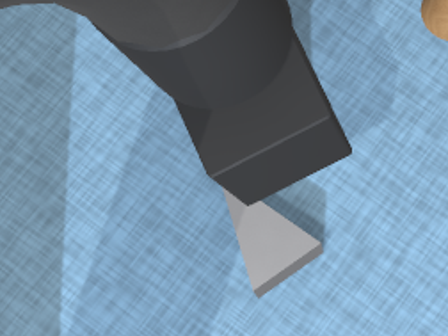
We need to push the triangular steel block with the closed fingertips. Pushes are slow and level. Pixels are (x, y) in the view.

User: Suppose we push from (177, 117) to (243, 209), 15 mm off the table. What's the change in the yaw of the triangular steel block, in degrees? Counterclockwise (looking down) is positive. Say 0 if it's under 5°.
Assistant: 0

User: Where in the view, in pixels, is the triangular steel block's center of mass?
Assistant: (266, 239)
